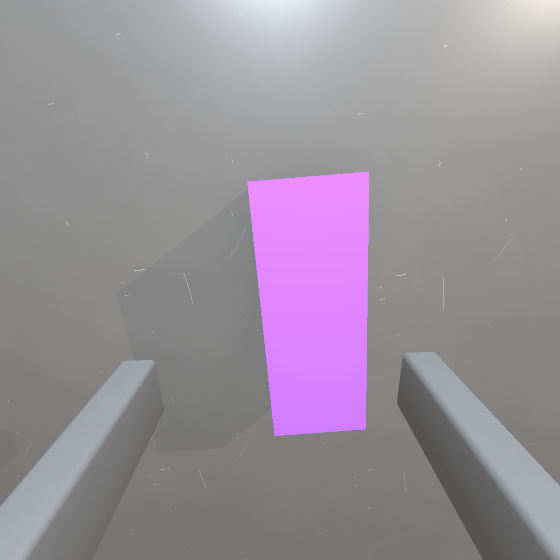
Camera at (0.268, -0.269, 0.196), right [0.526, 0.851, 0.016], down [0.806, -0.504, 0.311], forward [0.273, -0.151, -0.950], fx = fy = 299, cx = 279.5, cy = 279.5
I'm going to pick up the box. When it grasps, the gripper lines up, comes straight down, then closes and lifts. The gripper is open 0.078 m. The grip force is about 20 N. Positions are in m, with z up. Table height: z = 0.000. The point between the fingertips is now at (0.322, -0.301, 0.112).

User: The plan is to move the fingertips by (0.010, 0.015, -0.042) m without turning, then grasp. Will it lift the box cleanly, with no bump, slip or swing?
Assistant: No

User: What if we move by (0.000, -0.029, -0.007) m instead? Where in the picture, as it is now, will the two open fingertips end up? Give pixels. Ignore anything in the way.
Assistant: (107, 406) and (319, 400)

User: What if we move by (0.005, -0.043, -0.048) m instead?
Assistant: (135, 368) and (288, 364)

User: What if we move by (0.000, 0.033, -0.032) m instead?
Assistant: (251, 298) and (438, 293)

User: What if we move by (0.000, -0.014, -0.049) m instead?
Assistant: (174, 333) and (332, 329)
